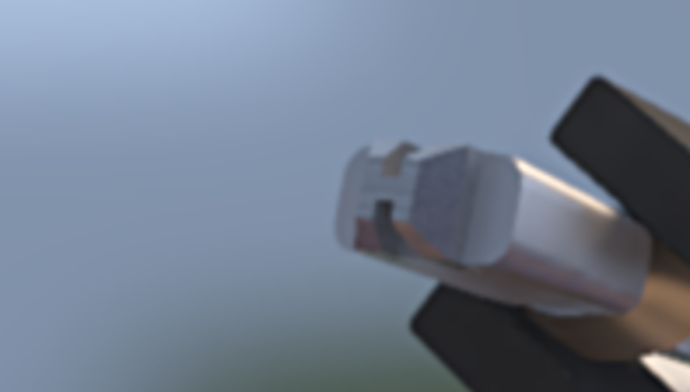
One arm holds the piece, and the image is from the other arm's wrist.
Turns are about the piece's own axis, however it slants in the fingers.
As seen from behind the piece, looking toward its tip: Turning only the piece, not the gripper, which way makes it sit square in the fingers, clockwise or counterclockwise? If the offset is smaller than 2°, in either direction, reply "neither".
Counterclockwise
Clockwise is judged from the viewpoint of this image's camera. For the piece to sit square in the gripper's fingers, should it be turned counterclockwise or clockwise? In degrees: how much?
Clockwise, 32°
